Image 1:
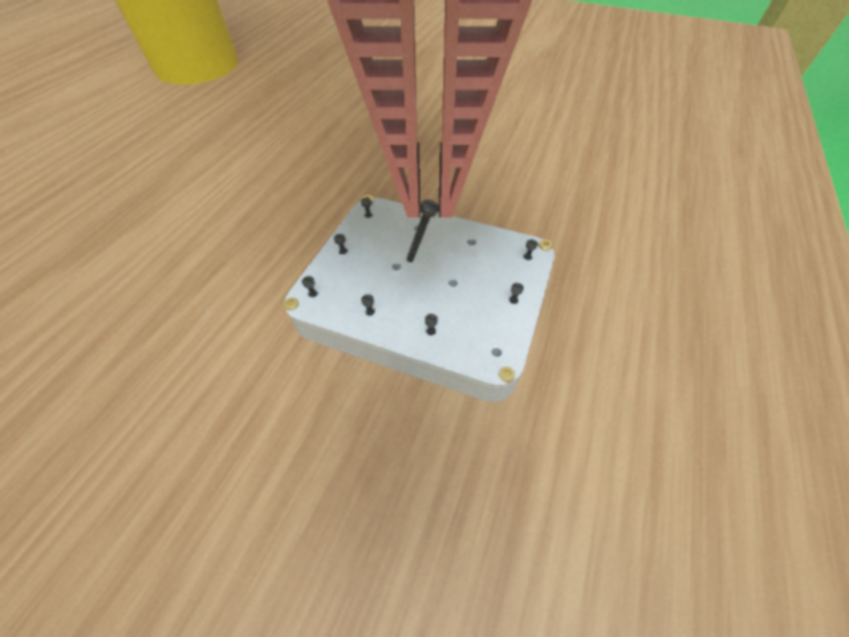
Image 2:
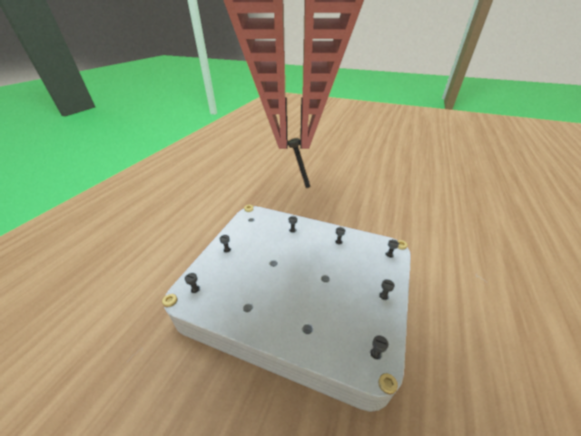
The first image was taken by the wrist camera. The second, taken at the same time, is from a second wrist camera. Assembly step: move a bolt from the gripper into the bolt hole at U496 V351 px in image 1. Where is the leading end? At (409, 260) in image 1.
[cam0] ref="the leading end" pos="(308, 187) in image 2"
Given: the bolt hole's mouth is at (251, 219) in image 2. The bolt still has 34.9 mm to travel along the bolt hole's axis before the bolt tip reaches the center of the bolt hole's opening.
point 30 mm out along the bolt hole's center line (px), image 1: (509, 307)
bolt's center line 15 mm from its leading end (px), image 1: (421, 229)
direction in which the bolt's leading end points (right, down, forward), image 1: [-0.29, 0.52, 0.80]
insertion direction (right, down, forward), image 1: [0.00, 0.55, 0.83]
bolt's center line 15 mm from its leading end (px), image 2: (299, 160)
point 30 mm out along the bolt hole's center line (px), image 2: (245, 178)
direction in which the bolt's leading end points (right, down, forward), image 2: [0.29, 0.73, 0.61]
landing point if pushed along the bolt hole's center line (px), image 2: (306, 238)
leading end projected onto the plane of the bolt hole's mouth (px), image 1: (413, 317)
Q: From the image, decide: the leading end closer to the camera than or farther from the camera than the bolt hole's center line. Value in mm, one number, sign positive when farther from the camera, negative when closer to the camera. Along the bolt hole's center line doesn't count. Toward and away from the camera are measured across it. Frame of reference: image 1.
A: +13.2
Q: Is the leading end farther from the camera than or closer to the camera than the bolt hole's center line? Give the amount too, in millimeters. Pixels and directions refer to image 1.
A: 13.2 mm farther
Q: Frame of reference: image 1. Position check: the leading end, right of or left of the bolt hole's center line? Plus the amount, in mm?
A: 36.3 mm left
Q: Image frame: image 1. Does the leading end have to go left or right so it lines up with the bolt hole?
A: right
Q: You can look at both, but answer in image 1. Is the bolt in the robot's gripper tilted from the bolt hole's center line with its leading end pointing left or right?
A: left
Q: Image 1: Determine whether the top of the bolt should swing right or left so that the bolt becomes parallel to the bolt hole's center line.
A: left
